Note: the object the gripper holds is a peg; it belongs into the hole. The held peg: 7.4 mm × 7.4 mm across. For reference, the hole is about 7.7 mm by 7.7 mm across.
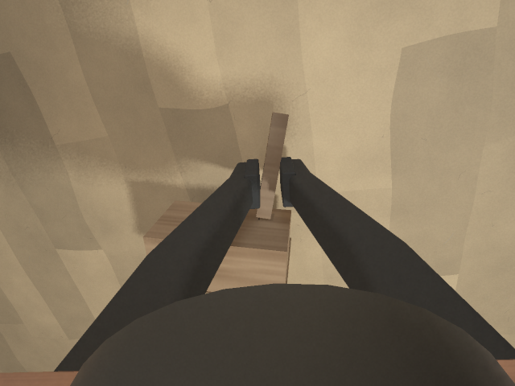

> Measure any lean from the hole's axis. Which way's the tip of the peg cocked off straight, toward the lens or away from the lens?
Toward
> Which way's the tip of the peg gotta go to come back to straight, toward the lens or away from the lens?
Away
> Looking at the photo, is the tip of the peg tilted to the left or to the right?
To the left.
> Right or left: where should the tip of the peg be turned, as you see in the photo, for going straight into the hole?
right
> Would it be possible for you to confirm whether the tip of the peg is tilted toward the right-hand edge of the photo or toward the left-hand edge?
It is tilted toward the left-hand edge.
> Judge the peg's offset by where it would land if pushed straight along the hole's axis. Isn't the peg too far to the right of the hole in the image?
No
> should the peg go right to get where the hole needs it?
yes
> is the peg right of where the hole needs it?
no
